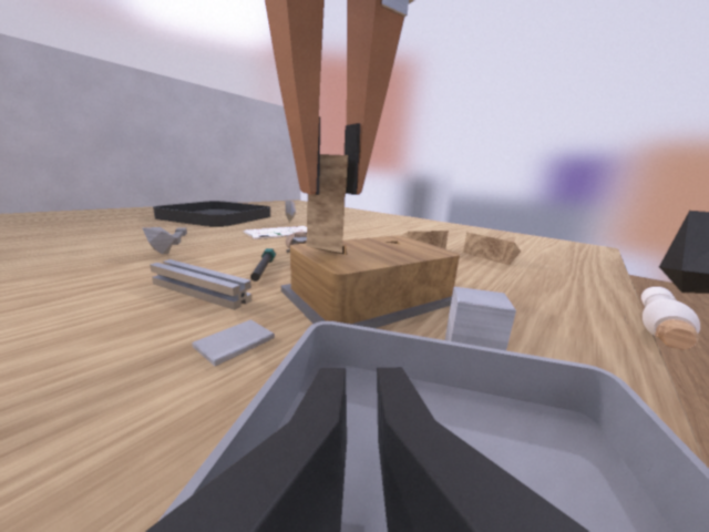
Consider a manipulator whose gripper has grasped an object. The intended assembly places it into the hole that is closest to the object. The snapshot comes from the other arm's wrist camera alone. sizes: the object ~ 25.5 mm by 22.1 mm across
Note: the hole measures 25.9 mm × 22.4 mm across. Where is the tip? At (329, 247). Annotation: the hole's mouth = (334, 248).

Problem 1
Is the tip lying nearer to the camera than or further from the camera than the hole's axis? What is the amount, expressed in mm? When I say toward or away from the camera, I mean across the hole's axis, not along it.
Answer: Can't tell exactly from this view: probably between 11 mm nearer and 2 mm further. I'd look again from closer, or from another side.
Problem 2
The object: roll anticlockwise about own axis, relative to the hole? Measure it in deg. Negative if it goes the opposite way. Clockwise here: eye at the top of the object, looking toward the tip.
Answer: 3.3
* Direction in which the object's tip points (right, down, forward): [-0.07, 0.95, 0.31]
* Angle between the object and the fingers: 0.6 degrees
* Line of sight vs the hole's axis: 75.2 degrees
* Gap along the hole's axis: 3 mm
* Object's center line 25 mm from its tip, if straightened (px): (330, 208)
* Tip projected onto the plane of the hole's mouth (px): (329, 251)
